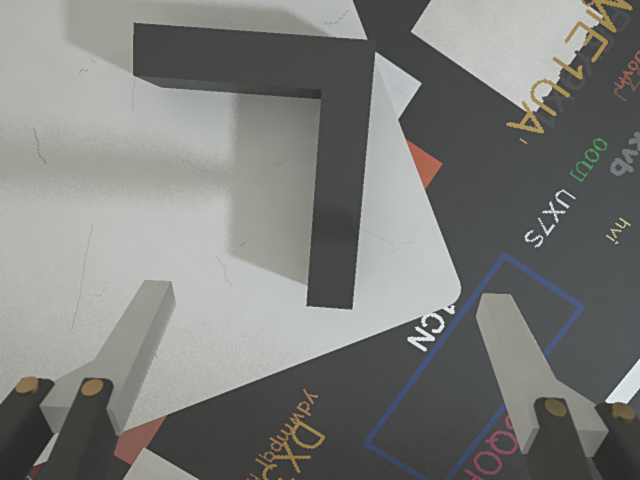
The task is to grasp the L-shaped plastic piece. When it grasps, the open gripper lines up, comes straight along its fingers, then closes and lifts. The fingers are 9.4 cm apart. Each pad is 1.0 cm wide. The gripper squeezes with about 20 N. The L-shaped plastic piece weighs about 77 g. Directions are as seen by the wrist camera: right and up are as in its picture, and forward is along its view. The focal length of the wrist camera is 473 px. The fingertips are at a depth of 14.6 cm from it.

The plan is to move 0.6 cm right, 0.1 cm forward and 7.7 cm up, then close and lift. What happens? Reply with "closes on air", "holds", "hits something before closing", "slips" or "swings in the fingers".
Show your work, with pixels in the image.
Open fingertips: (194, 46) and (497, 56)
Their height above the table: 5.0 cm
Way in: clear.
Between the pads: nothing. They close 2.1 cm short of it.
Answer: closes on air
